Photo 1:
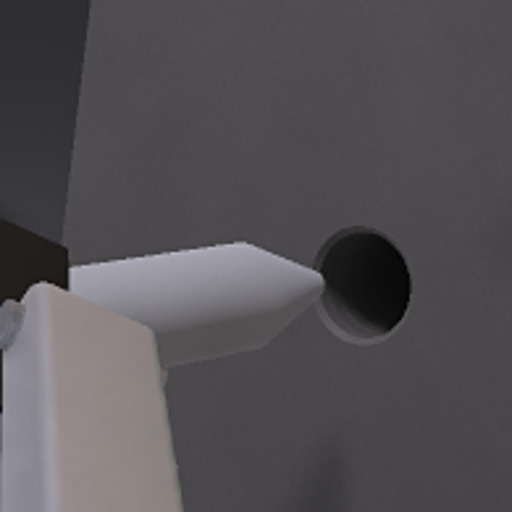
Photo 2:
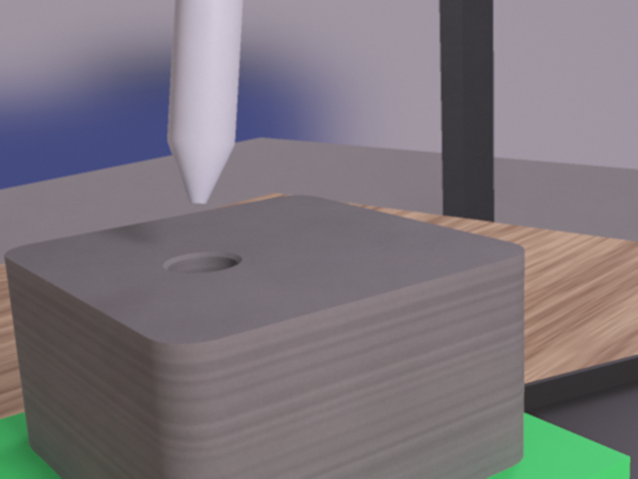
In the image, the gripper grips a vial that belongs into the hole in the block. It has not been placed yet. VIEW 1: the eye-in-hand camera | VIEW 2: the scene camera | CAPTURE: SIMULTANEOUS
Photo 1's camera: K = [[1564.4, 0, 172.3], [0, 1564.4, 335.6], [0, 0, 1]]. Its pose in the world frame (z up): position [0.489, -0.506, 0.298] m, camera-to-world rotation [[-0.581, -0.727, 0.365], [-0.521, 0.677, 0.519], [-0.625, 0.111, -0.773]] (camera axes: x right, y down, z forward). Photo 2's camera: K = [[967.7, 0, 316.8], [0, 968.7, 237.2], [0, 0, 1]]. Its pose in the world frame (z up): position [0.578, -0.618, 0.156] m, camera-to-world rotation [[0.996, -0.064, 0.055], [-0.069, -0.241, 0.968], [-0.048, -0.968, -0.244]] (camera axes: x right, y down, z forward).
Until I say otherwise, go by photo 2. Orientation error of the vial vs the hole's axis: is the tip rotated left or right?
Left
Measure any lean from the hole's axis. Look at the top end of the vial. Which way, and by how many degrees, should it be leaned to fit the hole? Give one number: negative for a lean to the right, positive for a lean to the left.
+8°
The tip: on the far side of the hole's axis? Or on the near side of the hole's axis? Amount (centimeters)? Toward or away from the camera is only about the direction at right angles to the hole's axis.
Near side, 0.20 cm
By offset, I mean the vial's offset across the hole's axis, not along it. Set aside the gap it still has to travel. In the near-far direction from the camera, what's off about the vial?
It's too near the camera.
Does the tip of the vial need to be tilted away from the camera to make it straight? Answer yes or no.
yes
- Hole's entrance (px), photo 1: (360, 285)
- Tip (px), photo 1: (315, 284)
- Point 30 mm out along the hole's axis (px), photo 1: (242, 305)
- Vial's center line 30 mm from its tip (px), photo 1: (149, 313)
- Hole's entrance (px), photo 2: (202, 262)
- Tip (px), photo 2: (197, 202)
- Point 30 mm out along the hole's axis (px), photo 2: (192, 130)
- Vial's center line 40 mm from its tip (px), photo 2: (207, 21)
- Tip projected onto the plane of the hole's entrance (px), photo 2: (202, 264)
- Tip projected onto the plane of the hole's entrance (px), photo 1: (368, 276)
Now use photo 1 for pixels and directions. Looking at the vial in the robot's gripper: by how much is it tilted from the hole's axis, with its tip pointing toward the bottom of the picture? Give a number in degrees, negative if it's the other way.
-1
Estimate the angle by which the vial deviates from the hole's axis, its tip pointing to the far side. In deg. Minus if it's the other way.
-13
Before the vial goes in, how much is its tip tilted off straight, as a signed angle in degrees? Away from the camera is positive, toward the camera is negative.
-13°
